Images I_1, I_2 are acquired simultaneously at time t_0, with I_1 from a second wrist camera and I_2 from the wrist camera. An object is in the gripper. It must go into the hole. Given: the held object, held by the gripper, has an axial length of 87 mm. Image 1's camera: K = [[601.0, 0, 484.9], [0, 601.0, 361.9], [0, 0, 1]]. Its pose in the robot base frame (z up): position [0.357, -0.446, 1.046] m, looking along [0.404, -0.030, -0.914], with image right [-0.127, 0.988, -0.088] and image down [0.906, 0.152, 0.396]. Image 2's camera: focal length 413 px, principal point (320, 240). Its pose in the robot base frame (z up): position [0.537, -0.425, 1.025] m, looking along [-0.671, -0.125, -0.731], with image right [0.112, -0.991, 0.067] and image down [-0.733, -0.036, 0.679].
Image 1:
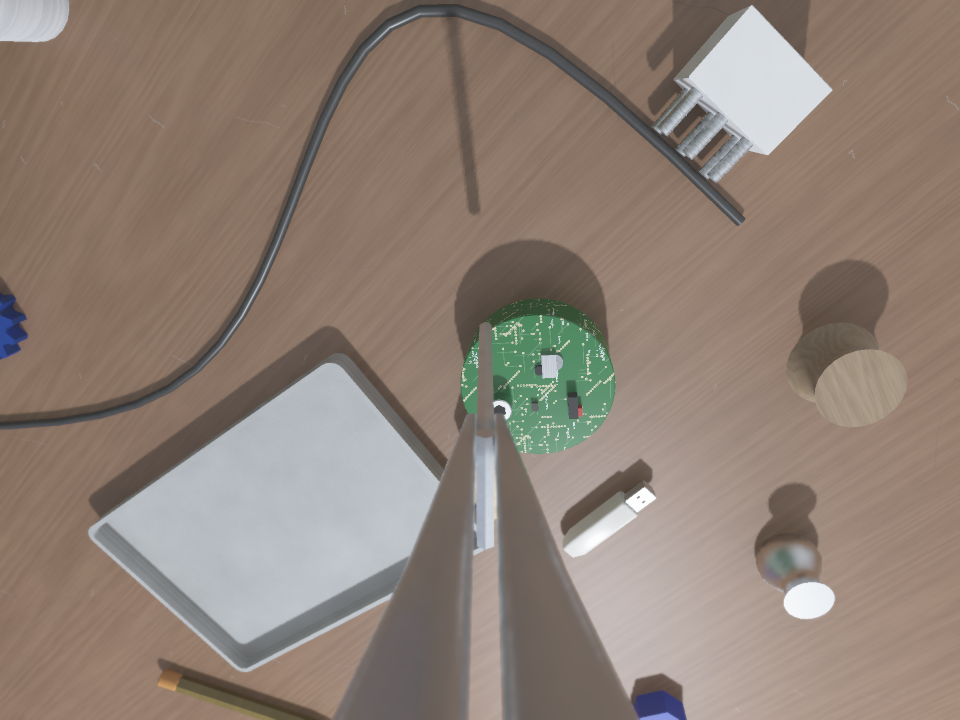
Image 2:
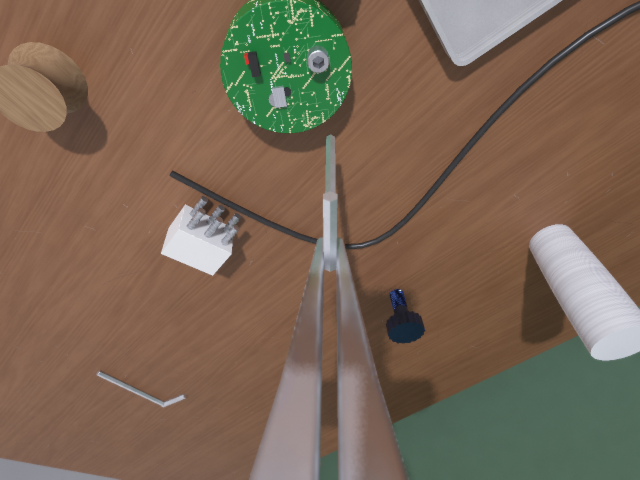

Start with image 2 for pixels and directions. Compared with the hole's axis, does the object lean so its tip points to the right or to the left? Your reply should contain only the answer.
Right

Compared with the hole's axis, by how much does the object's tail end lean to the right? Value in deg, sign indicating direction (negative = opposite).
-5

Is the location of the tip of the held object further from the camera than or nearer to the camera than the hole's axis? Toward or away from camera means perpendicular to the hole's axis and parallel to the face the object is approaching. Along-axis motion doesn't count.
Further
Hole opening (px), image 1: (499, 411)
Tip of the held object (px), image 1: (485, 327)
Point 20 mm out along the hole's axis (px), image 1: (495, 436)
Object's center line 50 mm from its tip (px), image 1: (485, 383)
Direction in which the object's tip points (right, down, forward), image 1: [0.00, -0.38, 0.93]
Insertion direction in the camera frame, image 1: [0.09, -0.40, 0.91]
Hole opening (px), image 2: (318, 62)
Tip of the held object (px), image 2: (330, 138)
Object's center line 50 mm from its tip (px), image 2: (330, 200)
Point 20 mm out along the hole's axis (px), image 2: (321, 79)
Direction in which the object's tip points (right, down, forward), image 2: [0.02, -0.70, 0.72]
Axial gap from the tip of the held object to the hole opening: 3.7 mm
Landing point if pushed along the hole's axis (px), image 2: (330, 135)
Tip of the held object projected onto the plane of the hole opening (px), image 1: (486, 324)

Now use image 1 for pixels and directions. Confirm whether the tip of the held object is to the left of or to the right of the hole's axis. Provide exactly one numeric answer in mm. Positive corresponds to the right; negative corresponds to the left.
-11.2

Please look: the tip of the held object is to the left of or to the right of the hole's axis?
Left
